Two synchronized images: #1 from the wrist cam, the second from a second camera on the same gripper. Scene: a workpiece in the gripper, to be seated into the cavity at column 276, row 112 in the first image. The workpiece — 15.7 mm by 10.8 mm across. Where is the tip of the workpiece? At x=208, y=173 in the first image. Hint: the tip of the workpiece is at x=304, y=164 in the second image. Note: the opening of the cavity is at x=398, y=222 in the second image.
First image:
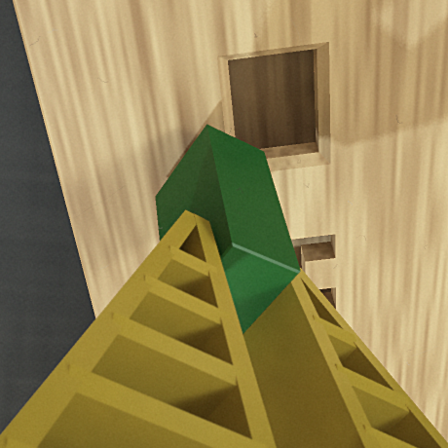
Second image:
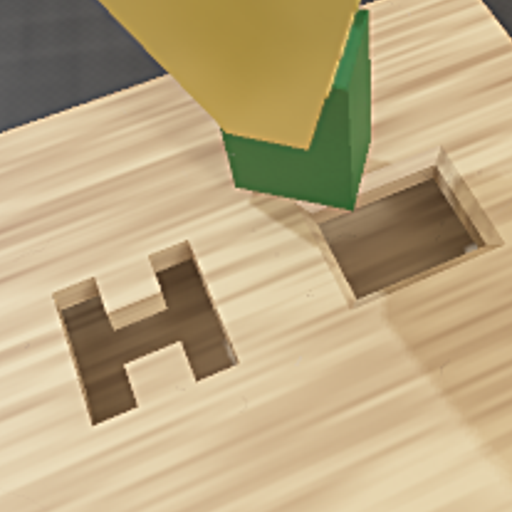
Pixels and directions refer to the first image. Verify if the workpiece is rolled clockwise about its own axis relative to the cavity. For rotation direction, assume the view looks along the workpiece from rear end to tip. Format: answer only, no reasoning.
yes

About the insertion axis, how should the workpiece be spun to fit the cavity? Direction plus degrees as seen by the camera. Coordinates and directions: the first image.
CCW 38.3°

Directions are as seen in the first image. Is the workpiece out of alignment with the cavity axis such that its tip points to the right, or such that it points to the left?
left

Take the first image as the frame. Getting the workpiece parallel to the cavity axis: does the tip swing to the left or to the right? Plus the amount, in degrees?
right, 2.4°

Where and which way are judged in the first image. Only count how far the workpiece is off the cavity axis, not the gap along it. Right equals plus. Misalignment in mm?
-12 mm

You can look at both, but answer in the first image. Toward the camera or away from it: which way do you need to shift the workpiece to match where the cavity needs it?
Toward

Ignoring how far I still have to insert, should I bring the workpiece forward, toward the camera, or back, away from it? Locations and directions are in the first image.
I should bring it forward.

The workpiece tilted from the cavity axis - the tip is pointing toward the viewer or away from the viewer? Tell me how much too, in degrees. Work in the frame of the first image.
toward, 3.7°
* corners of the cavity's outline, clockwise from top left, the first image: x=228, y=64, x=318, y=53, x=320, y=157, x=238, y=167
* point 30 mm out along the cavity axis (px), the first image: x=309, y=227
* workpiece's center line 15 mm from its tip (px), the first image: x=220, y=233
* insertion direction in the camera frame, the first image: [-0.03, -0.58, 0.81]
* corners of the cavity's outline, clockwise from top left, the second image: x=311, y=207, x=436, y=157, x=488, y=238, x=356, y=294
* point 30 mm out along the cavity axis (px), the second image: x=412, y=77
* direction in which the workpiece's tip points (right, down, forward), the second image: [0.08, 0.56, 0.82]
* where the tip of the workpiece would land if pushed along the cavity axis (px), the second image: x=304, y=175
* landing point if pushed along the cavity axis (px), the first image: x=207, y=164

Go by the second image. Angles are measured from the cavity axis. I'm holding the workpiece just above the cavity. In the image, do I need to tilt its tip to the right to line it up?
No

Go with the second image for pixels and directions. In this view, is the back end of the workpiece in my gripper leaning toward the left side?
Yes
